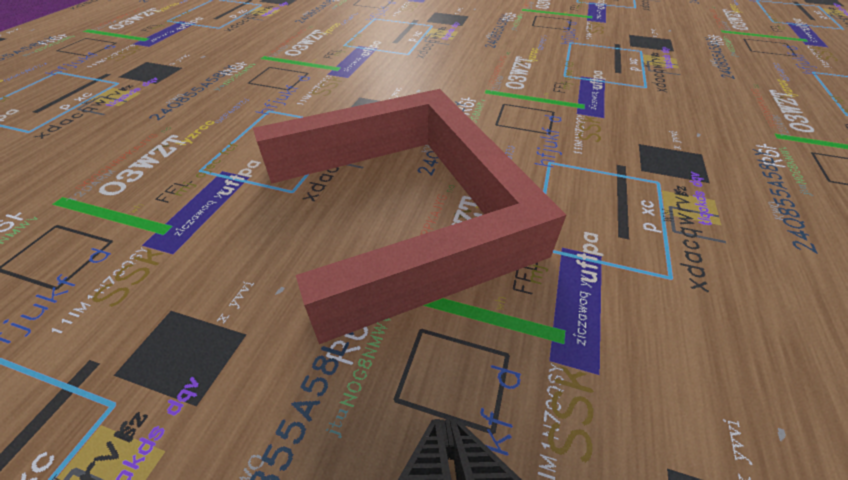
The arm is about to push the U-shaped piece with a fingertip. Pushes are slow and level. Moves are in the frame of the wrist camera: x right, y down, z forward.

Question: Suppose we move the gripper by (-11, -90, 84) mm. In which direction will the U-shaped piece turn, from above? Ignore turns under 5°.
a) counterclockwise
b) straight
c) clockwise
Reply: b

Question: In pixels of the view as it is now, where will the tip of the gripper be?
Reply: (418, 206)

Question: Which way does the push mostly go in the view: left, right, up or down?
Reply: up

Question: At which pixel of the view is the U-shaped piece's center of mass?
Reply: (418, 181)

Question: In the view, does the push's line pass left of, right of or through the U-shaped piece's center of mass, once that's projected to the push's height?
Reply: Through it
